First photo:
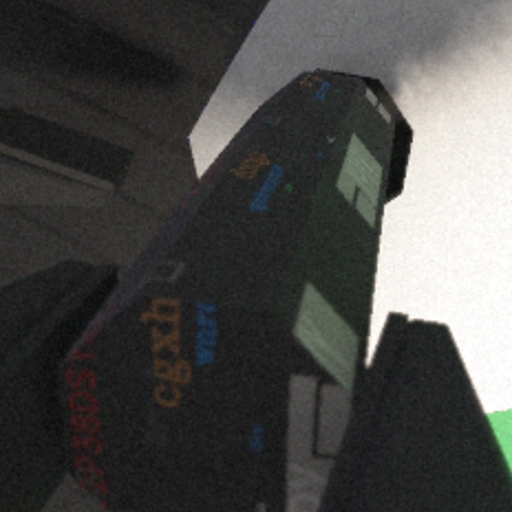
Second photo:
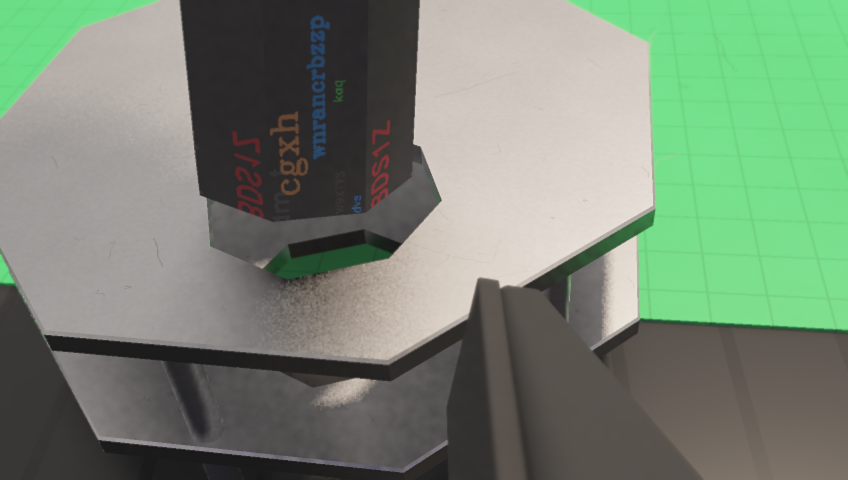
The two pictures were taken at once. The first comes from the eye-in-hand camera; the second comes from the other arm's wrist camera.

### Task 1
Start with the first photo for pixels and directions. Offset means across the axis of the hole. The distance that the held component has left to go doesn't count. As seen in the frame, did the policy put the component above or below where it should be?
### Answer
Above

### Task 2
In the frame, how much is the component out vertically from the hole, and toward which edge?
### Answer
2.2 mm, toward the top edge

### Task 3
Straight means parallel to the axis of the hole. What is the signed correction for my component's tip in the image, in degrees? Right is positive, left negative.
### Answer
6°

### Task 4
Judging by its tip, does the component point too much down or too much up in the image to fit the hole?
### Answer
up

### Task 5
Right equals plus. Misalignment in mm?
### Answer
-0.7 mm
